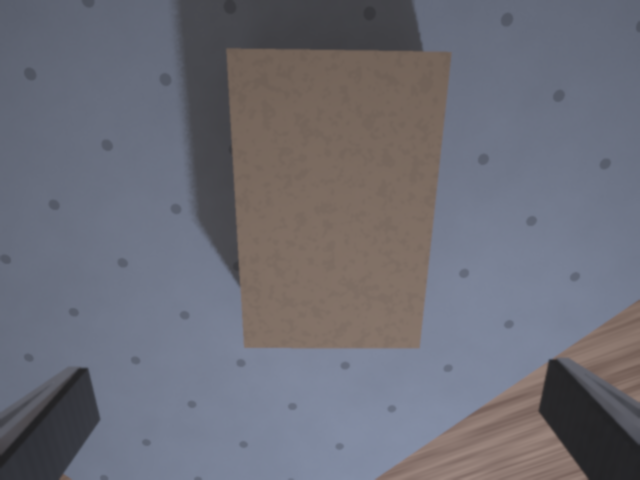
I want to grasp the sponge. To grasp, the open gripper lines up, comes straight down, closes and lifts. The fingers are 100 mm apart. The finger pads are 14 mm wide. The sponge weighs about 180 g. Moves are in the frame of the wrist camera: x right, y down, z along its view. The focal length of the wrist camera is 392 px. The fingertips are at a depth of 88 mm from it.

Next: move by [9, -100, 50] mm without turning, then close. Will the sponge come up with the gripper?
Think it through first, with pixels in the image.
Open fingertips: [202, 51] and [485, 48]
Their height above the table: 10 mm
Way in: clear.
The fingers overlap it by 19 mm from their tips.
Width at the pads: 68 mm
Once gripped, the pads press on it head-on.
Weight: about 180 g
Center of mass: [333, 207], 53 mm horizontally from the middle of where it's gripped
The pads can hold that.
Answer: Yes
